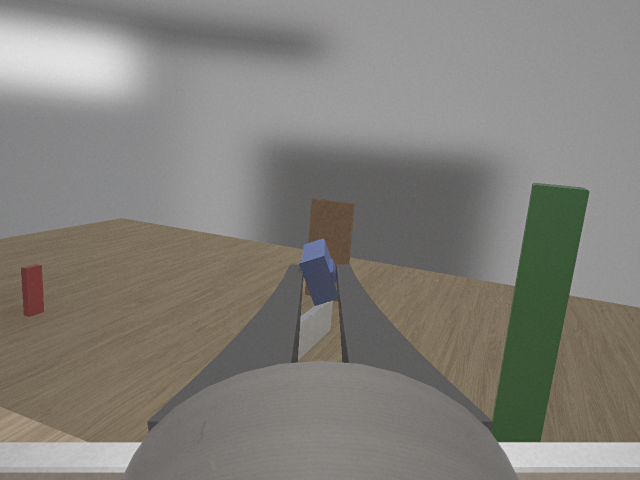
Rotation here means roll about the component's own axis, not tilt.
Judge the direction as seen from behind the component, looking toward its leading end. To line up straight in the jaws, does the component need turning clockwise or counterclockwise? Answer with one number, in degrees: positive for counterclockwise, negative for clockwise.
-19
